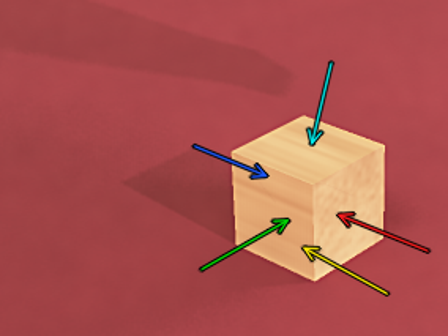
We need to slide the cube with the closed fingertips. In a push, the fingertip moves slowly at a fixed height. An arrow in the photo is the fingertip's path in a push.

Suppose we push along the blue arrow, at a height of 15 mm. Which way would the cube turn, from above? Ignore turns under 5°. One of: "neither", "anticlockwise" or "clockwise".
anticlockwise
